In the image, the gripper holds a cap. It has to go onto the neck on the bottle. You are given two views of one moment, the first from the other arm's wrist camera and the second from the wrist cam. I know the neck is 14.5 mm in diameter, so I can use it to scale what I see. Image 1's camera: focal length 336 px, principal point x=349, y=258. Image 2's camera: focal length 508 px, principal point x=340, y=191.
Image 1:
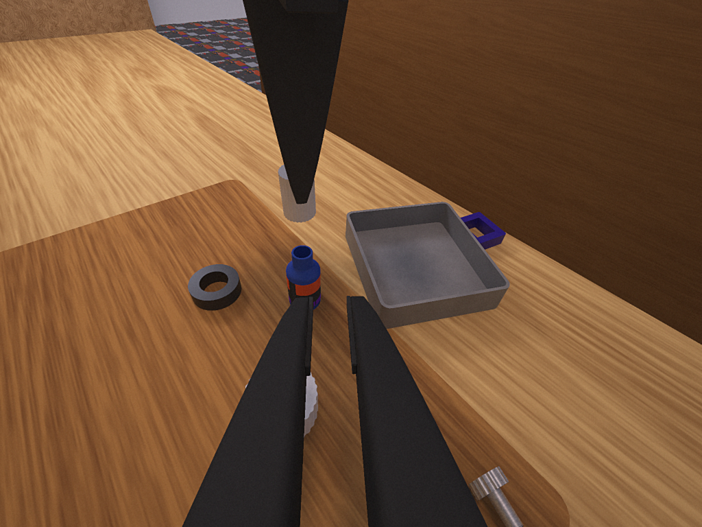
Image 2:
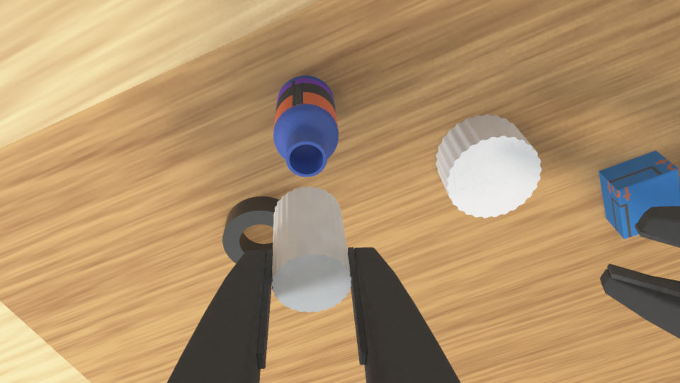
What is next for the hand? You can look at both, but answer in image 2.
It's lined up and straight, so guide it straight on.
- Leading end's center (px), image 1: x=299, y=212
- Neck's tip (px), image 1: x=302, y=252
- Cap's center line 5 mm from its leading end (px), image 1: x=299, y=205
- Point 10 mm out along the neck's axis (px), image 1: x=301, y=241
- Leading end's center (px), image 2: x=307, y=214
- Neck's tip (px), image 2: x=306, y=159
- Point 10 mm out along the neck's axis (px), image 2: x=306, y=174
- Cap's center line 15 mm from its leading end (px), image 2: x=309, y=247
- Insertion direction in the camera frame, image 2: [-0.06, -0.53, 0.84]
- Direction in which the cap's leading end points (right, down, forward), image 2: [-0.09, -0.55, 0.83]
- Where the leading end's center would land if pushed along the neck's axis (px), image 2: x=307, y=159
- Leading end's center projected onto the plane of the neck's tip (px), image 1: x=302, y=252
